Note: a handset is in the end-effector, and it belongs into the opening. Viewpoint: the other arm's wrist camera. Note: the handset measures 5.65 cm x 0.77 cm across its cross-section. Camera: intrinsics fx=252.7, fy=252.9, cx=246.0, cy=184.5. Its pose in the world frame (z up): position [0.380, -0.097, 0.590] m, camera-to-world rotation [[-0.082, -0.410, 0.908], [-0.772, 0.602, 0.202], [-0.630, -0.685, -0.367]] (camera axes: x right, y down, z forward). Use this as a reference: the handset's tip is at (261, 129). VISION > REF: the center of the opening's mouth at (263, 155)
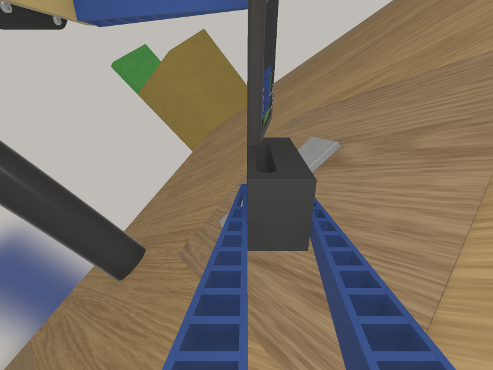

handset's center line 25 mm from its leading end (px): (262, 88)
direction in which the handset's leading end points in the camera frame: [-0.01, 0.86, 0.51]
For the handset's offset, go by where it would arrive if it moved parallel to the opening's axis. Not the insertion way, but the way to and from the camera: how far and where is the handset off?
10.6 mm too far from the camera
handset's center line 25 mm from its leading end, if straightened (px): (261, 87)
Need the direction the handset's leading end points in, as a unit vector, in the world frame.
[0.11, 0.63, -0.77]
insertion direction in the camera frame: [0.00, 0.91, 0.41]
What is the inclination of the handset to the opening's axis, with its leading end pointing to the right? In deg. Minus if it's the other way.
-1
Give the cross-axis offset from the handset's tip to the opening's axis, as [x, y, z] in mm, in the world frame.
[-10.8, -0.5, -0.4]
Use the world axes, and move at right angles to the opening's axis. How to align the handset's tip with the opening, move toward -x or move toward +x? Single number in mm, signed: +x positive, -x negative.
-10.8
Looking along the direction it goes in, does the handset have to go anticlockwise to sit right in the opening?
Yes
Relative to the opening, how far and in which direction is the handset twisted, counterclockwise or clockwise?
It's twisted 12° clockwise.
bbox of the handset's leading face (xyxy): [247, 117, 271, 145]
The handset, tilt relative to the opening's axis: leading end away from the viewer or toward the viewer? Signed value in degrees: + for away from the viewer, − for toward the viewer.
6
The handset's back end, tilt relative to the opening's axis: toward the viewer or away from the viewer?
toward
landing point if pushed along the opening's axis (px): (260, 150)
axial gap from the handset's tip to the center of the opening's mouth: 13.8 mm
